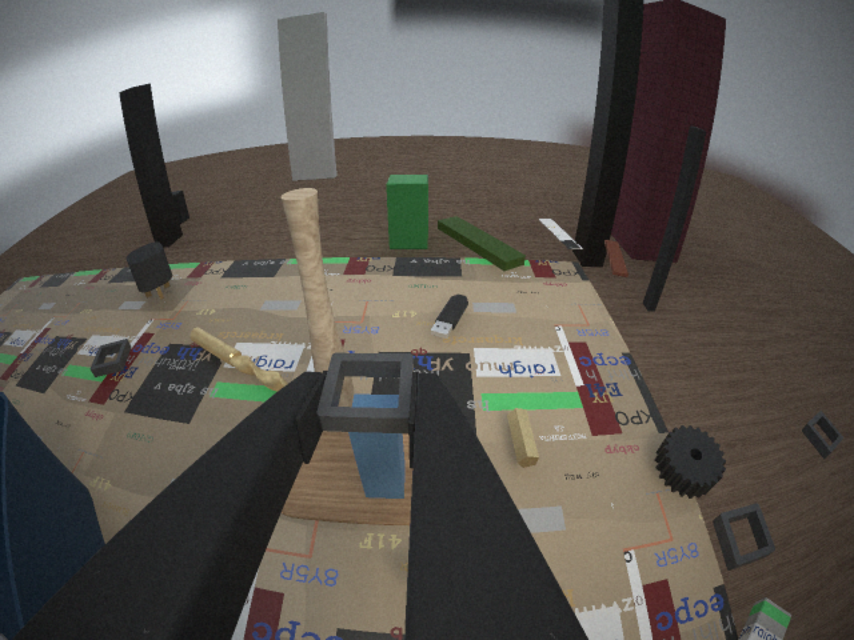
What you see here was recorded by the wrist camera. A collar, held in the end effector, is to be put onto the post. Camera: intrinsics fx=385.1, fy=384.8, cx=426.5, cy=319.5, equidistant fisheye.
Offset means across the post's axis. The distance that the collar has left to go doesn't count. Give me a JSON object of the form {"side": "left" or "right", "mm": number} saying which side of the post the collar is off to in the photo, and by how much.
{"side": "left", "mm": 1}

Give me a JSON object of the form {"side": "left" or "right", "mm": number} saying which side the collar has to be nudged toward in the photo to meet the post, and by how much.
{"side": "right", "mm": 1}

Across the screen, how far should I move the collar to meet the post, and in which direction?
1 mm to the right
